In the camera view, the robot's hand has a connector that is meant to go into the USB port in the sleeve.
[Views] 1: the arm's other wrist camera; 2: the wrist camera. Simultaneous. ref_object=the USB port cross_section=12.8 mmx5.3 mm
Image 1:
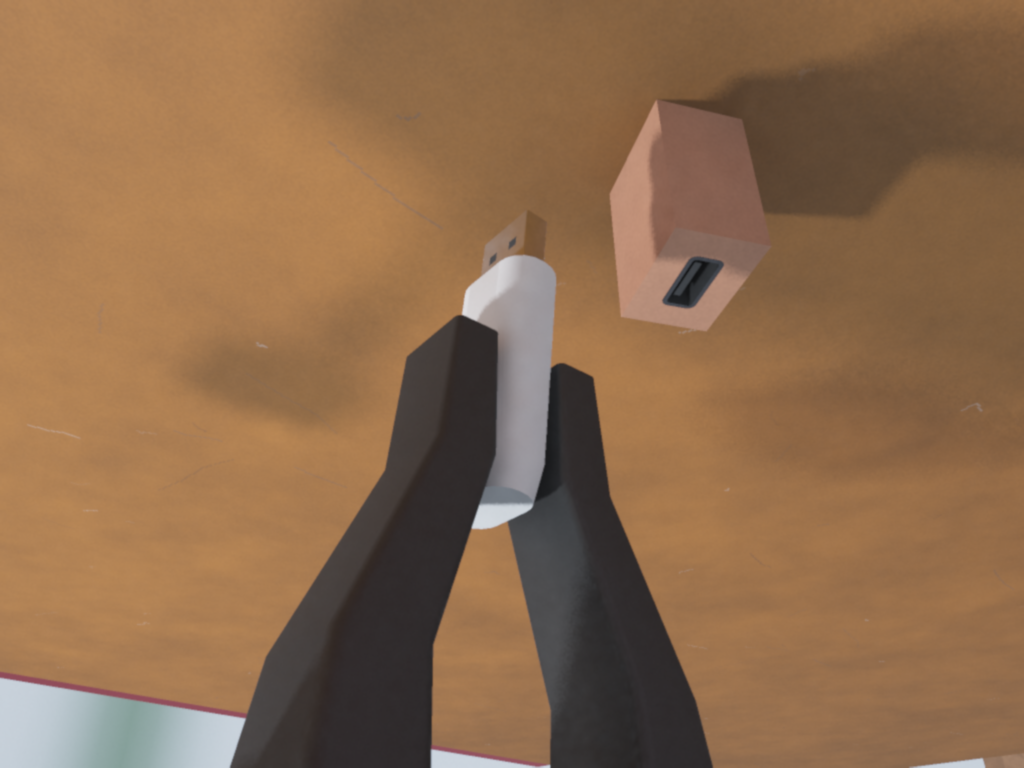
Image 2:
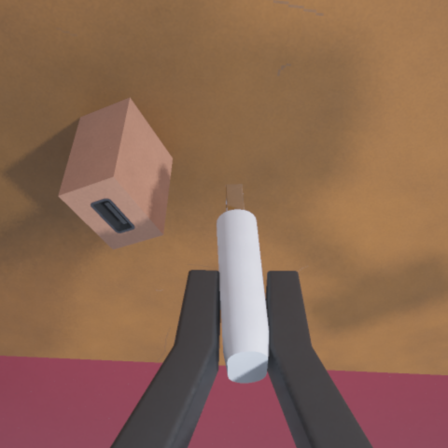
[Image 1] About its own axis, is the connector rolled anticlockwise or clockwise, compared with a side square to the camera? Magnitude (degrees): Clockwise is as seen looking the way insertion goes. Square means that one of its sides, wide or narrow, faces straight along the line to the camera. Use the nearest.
clockwise, 35°
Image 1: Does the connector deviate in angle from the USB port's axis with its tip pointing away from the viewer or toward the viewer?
away
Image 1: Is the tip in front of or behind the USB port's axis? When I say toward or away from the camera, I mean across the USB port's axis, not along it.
in front
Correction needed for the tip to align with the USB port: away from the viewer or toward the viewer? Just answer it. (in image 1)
away
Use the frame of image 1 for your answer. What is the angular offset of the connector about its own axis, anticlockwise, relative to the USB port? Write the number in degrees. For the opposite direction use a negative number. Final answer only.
-24
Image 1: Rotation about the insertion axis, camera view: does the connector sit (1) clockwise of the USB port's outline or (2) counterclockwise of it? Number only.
1
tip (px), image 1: x=515, y=233
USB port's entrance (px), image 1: x=692, y=283
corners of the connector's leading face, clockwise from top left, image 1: x=484, y=245, x=527, y=208, x=547, y=221, x=504, y=257
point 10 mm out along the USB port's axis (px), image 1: x=698, y=325
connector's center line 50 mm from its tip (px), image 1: x=488, y=491
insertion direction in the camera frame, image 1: [0.00, -0.83, 0.55]
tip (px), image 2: x=233, y=199
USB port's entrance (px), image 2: x=113, y=216
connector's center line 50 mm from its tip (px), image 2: x=246, y=357
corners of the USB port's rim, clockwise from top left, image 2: x=92, y=204, x=107, y=199, x=133, y=227, x=118, y=231
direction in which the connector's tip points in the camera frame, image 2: [-0.07, -0.81, 0.58]
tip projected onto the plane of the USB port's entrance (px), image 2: x=234, y=195
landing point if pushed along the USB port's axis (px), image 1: x=515, y=226
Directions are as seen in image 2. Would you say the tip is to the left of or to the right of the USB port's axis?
right
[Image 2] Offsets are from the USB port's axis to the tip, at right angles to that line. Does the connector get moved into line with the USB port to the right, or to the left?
left
